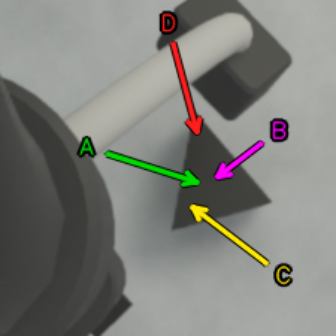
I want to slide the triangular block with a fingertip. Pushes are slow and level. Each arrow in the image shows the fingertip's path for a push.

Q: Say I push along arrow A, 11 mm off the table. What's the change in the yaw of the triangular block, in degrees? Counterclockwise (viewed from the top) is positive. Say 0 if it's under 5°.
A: 0

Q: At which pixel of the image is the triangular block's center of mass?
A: (210, 184)

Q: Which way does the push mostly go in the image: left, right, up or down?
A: right

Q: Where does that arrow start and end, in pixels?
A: From (107, 153) to (196, 182)
